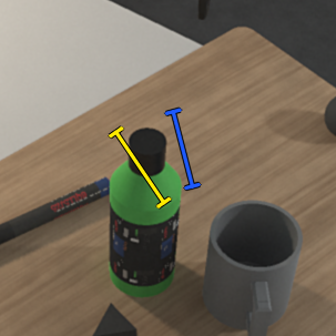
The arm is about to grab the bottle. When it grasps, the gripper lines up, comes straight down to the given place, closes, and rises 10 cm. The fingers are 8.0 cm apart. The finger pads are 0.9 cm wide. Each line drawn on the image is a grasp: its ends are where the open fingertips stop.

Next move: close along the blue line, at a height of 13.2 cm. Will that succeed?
No
